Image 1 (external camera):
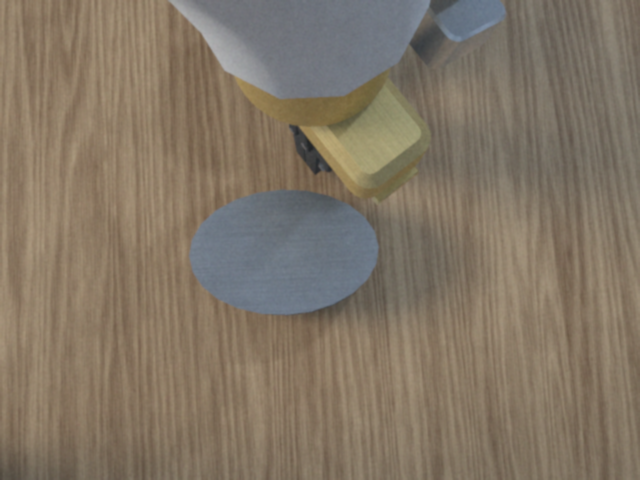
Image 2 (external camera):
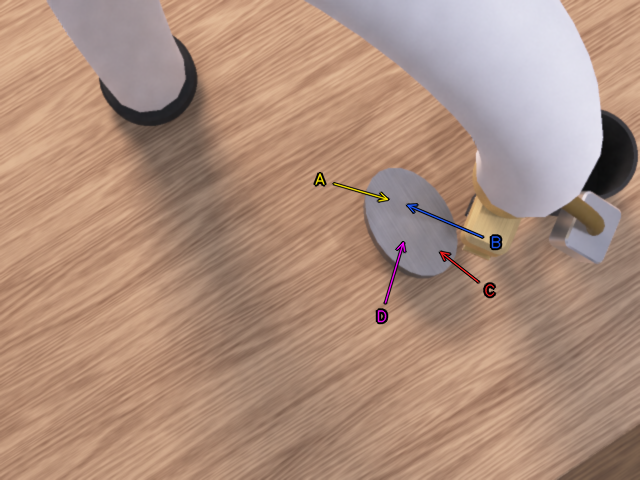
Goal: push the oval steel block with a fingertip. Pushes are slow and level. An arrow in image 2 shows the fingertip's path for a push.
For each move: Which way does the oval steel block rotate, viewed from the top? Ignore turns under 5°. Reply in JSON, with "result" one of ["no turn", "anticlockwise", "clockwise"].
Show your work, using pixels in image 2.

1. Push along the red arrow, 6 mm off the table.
Center of mass: (409, 224)
Path: (478, 281) to (440, 252)
The line of the push goes through the center of mass.
That leaves almost no lever to turn it.
Answer: {"result": "no turn"}
